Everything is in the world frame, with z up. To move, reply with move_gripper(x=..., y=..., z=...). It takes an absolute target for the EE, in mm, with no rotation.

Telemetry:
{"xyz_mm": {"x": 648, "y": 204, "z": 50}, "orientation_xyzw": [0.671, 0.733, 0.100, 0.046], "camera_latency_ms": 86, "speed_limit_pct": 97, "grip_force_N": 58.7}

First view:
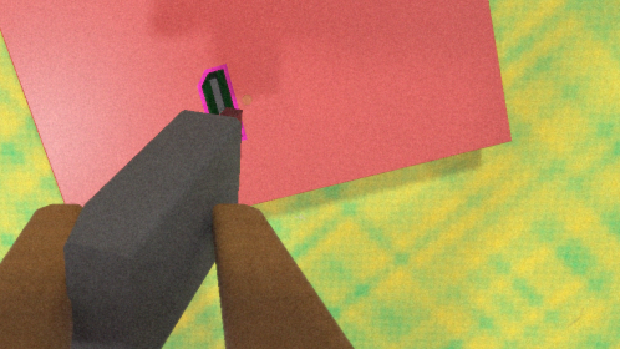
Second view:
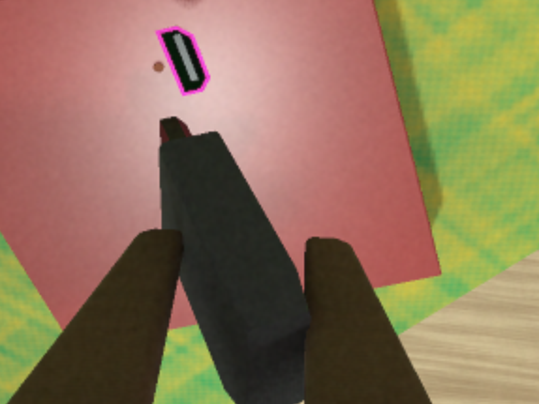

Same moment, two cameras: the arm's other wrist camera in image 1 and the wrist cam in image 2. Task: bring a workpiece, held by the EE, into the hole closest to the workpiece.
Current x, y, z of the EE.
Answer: {"x": 648, "y": 204, "z": 50}
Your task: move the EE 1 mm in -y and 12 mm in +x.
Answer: move_gripper(x=660, y=203, z=50)
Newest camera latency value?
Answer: 86 ms
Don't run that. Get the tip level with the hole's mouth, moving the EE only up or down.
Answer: move_gripper(x=648, y=204, z=26)
